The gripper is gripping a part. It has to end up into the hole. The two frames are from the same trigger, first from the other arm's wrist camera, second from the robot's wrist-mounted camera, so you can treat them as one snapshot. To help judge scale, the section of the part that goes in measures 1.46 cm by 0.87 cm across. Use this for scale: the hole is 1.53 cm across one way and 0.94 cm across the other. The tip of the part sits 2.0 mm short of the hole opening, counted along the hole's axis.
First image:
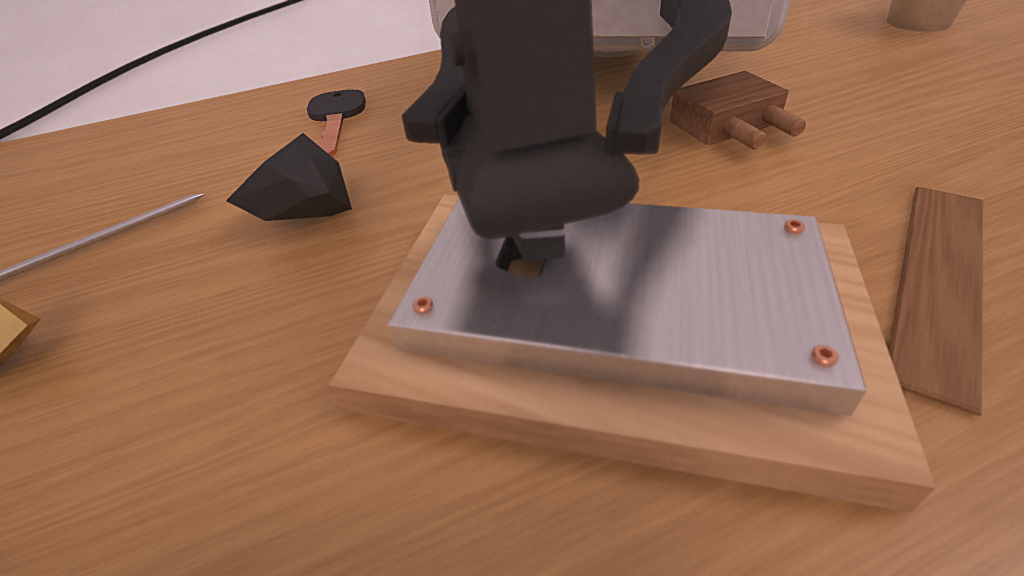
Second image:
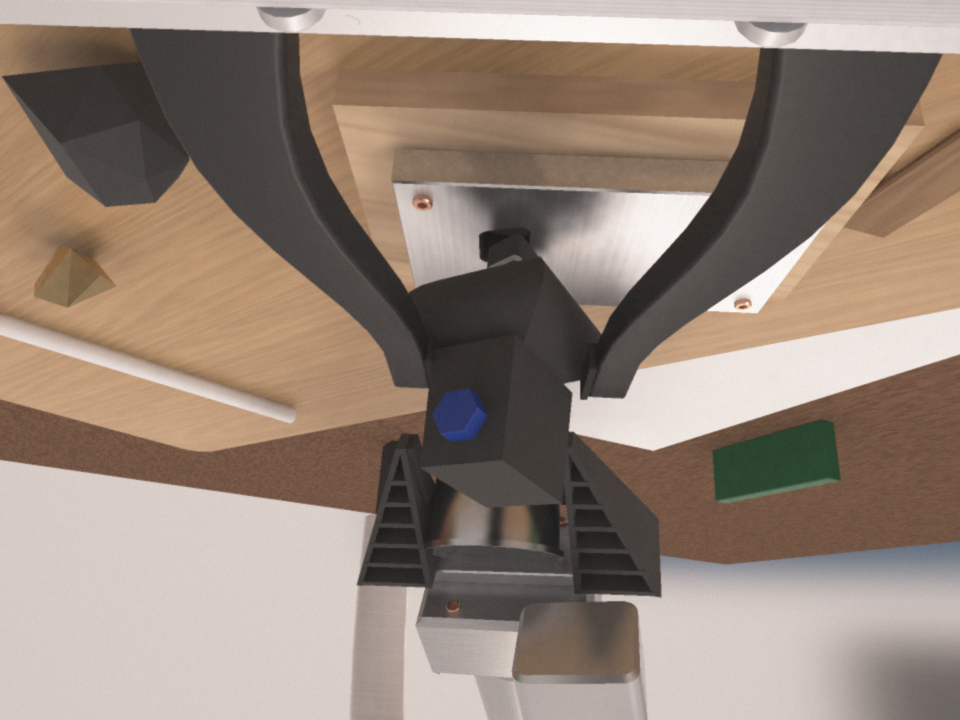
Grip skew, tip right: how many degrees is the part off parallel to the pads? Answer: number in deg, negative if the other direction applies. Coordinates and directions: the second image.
3
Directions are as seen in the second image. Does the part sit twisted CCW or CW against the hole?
It sits twisted 29° CCW.
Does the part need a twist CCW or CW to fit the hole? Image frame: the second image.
It needs a 29° twist CW.
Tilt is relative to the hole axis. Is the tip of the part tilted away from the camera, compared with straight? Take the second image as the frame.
Yes
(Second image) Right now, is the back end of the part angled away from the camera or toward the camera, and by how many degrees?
Toward the camera, 5 degrees
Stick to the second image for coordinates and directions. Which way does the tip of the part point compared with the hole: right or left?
Right
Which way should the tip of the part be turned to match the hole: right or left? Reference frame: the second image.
Left
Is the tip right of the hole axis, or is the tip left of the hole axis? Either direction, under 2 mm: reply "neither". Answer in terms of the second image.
right
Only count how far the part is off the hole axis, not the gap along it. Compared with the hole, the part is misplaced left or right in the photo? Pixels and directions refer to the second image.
Right
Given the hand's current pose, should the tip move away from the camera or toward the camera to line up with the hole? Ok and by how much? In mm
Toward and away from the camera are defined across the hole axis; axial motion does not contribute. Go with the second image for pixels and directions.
away, 0.4 mm
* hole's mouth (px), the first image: (524, 251)
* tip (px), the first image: (536, 244)
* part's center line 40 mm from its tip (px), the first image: (520, 45)
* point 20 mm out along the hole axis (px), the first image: (517, 170)
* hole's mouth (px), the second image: (504, 248)
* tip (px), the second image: (517, 256)
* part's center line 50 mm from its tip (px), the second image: (493, 483)
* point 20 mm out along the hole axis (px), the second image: (499, 333)
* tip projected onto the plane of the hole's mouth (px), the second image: (517, 247)
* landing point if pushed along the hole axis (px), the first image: (537, 251)
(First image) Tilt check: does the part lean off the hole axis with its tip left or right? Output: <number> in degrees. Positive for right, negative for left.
1
